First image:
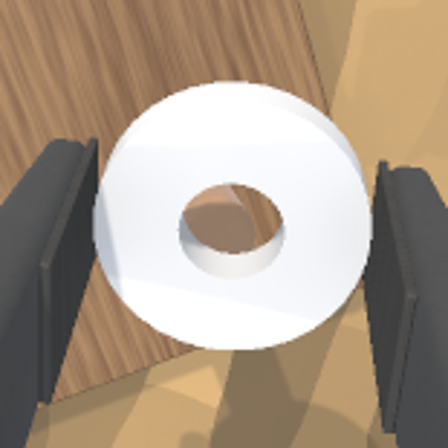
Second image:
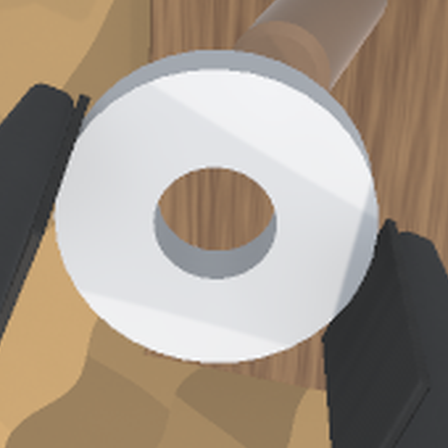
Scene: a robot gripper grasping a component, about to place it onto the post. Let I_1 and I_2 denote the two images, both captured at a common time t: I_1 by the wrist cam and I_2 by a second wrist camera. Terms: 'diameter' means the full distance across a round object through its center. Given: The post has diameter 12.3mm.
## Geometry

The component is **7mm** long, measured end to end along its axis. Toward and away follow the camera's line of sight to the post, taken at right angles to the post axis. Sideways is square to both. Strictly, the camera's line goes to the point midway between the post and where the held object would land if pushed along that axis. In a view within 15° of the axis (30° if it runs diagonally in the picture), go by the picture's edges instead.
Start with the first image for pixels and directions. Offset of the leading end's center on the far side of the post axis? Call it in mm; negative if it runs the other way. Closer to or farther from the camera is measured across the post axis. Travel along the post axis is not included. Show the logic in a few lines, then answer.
The first image: leading end at (233, 208), post at (215, 241)
The second image: leading end at (217, 198), post at (276, 75)
Let g be the gap along the axis, d the offset away from the first image's camera, and s the offset to the right in the first image
s ≈ 4.3 mm
In the first image it looks -2.6 mm out along the axis: 0.42 g + 0.91 d - 0.03 s = -2.6
In the second image it looks 14.4 mm out along the axis: 0.4 g - 0.65 d + 0.65 s = 14.4
Solving: g = 14.1 mm, d = -9.2 mm
Final answer: -9.2

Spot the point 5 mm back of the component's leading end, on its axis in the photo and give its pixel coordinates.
(231, 225)

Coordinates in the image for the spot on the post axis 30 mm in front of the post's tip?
(266, 333)

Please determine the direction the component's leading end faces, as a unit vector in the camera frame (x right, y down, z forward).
[0.06, -0.45, 0.89]

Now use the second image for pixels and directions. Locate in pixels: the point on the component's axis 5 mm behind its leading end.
(215, 217)

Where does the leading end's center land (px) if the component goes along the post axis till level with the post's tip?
(251, 151)

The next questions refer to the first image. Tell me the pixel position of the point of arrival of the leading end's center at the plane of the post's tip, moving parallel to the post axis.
(211, 174)
